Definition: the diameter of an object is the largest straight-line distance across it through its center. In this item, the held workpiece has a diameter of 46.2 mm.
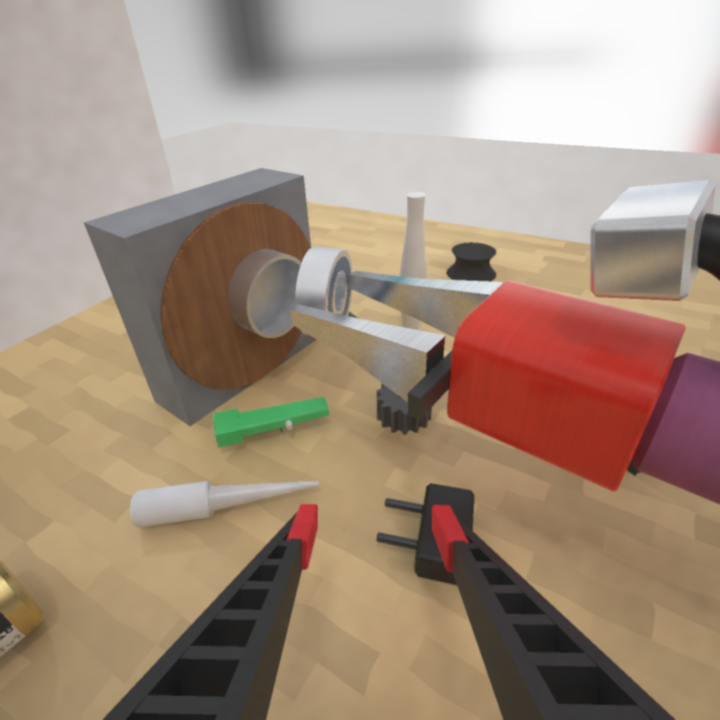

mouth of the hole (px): [280, 297]
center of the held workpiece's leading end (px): [312, 291]
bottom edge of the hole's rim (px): [267, 334]
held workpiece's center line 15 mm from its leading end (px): [339, 294]
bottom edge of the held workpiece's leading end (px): [306, 334]
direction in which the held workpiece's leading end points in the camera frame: [-0.96, -0.15, 0.24]
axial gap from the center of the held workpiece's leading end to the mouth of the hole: 36.7 mm
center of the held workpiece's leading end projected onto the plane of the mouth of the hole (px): [264, 274]
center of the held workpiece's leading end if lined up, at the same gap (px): [325, 315]

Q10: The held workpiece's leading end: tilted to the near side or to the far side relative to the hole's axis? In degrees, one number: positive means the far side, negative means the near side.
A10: -18

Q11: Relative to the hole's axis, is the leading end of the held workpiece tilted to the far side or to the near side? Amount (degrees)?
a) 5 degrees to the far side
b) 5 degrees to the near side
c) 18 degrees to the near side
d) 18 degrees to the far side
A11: c

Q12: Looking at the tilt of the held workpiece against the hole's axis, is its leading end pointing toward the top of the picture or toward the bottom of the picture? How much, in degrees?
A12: down, 12 degrees

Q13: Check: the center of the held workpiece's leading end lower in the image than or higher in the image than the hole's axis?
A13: higher

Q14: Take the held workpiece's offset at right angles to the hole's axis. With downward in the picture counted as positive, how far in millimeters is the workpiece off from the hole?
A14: -9.7 mm

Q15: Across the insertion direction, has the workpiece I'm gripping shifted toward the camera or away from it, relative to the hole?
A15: It has shifted toward the camera.

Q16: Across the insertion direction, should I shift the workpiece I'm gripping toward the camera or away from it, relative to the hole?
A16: I should shift it away from the camera.
